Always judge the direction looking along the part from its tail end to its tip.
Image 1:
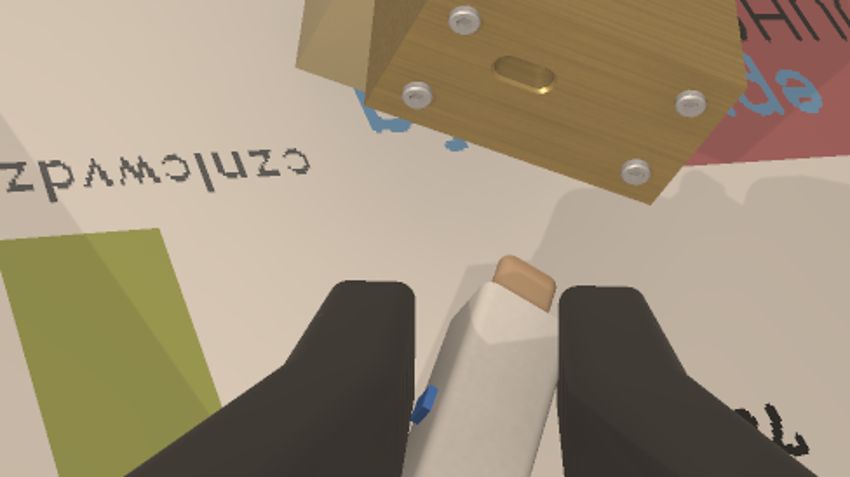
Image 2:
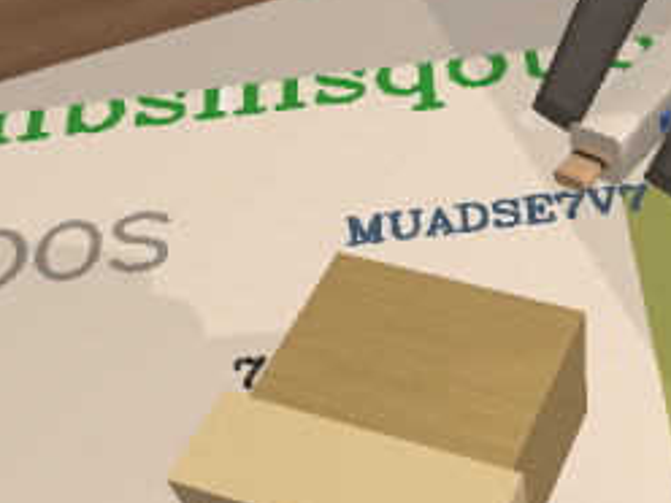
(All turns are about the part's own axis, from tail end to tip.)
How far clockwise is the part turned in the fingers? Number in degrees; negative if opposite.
28
